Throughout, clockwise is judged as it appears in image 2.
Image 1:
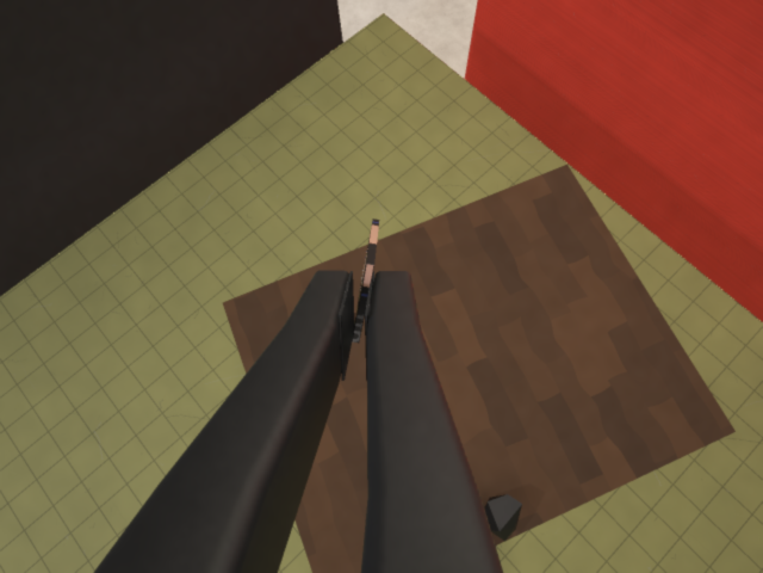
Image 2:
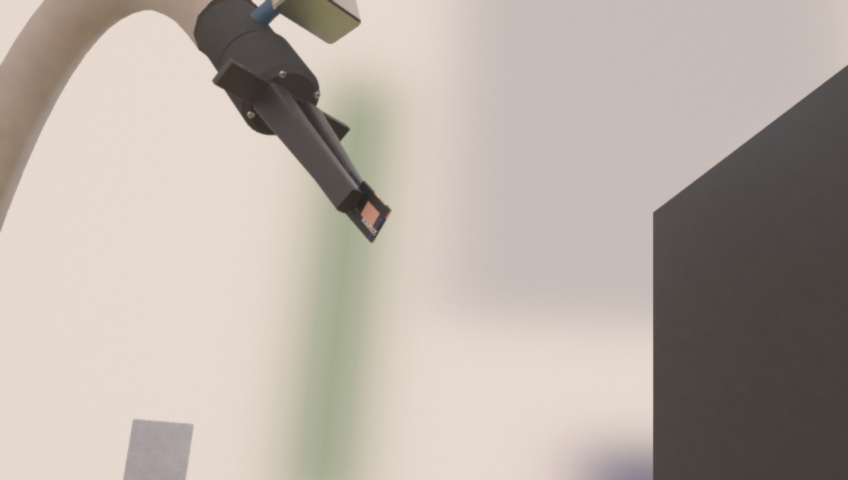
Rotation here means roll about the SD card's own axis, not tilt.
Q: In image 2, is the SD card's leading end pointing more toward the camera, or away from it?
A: Toward
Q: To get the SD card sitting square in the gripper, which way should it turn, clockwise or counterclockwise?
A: Clockwise
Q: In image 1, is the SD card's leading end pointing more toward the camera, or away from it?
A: Away
